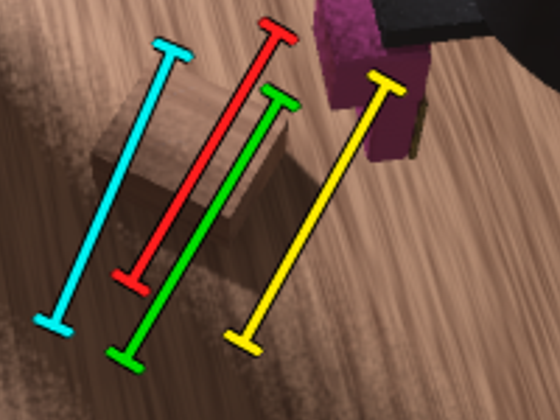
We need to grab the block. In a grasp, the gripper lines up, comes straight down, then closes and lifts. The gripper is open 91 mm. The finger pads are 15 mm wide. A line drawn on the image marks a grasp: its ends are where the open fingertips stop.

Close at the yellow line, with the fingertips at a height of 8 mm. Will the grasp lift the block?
No.
